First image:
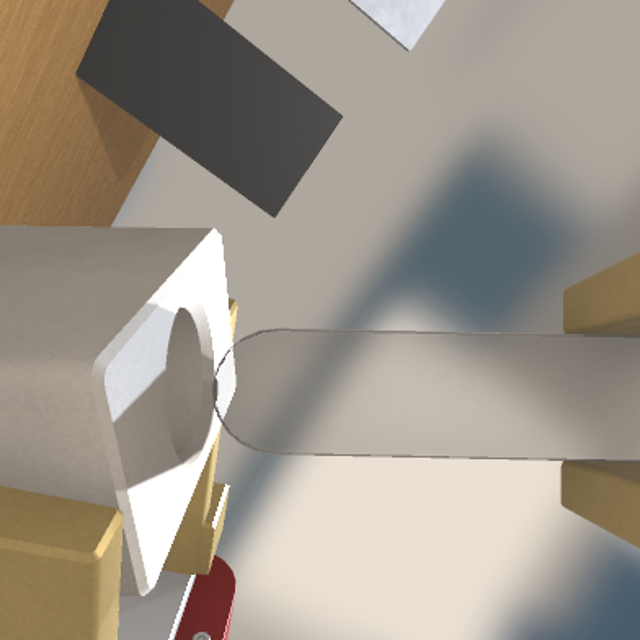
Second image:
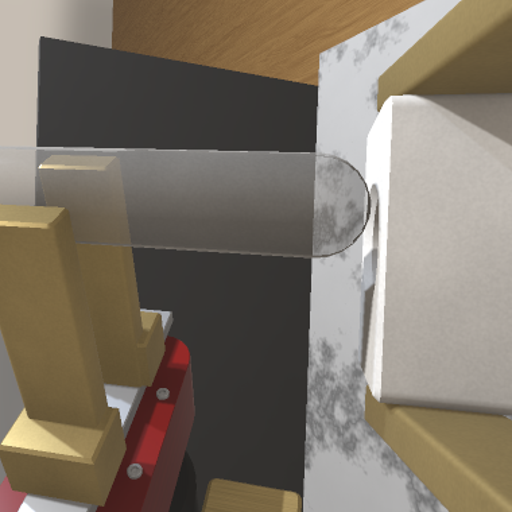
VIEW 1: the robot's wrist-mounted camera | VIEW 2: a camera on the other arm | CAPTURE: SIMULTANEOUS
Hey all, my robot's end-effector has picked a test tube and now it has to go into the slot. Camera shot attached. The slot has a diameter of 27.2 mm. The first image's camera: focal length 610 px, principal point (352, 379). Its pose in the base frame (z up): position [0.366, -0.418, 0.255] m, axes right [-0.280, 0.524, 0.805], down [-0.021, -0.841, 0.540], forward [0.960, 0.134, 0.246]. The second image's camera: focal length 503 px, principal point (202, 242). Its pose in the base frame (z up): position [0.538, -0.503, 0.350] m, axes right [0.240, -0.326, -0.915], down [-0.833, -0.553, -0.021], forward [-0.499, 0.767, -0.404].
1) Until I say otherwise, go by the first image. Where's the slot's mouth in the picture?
(193, 380)

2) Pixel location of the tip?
(215, 390)

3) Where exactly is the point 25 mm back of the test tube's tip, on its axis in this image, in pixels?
(337, 392)

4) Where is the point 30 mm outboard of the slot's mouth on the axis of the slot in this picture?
(354, 383)

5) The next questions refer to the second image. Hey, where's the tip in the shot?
(369, 208)

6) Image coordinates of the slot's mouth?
(370, 245)

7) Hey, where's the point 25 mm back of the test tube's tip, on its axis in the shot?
(265, 203)

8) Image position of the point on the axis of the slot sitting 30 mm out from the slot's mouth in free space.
(252, 240)

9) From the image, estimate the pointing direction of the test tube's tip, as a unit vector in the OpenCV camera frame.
[0.98, 0.06, -0.20]

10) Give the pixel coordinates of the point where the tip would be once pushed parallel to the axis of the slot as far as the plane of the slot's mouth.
(375, 208)

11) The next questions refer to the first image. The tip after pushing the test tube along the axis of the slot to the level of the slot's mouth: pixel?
(208, 390)

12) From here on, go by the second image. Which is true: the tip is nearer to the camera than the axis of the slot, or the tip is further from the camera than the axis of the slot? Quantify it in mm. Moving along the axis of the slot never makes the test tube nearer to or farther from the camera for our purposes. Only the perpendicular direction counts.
7 mm nearer

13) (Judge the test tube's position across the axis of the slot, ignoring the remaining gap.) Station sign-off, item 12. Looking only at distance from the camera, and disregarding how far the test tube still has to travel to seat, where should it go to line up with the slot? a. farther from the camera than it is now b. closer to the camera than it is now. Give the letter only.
a

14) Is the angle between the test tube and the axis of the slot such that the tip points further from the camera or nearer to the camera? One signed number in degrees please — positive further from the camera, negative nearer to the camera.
0.6

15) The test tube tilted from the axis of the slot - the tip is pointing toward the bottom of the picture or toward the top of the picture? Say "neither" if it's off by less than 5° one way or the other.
neither

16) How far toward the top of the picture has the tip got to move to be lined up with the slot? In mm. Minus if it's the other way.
-9

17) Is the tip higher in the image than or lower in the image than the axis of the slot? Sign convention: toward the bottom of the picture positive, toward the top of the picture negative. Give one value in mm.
-9
